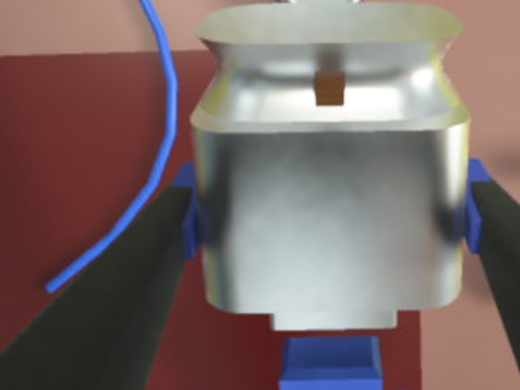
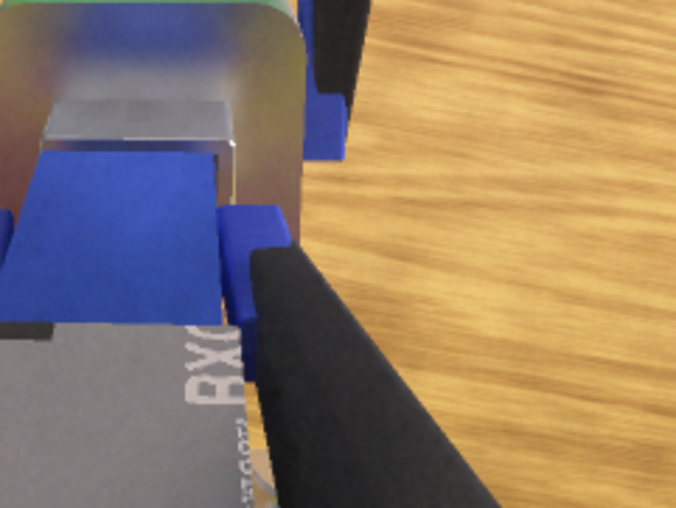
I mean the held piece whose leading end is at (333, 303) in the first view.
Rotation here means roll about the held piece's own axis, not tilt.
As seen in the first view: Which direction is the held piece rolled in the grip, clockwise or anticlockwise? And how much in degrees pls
0.0°

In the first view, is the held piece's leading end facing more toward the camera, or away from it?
Away

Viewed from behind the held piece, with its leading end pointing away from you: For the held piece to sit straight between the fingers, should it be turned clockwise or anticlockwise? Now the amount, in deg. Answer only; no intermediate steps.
0.0°
